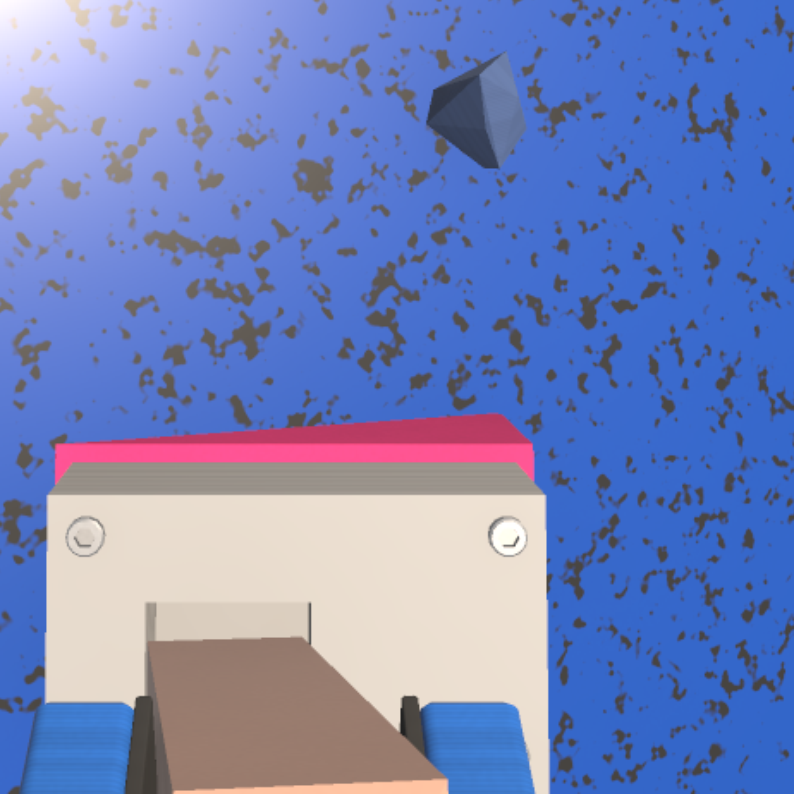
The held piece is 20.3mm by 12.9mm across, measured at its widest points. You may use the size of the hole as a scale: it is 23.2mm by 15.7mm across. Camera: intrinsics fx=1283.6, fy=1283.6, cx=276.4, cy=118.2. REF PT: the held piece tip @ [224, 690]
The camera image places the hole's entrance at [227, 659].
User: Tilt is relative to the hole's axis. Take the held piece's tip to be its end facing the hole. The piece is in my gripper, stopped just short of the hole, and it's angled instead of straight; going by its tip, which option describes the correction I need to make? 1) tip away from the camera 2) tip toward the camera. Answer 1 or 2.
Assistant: 2
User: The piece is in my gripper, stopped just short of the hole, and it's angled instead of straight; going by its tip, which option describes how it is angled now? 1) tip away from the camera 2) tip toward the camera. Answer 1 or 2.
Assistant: 1
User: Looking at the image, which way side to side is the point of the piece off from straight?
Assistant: Left
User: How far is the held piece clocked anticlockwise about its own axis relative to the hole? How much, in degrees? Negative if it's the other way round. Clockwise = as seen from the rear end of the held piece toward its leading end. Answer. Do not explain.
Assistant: 0
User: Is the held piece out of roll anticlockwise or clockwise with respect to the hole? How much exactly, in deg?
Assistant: 0°
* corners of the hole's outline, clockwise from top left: [145, 602], [310, 602], [311, 717], [144, 717]
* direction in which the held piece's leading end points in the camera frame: [-0.12, 0.25, 0.96]
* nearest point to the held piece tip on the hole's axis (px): [224, 690]
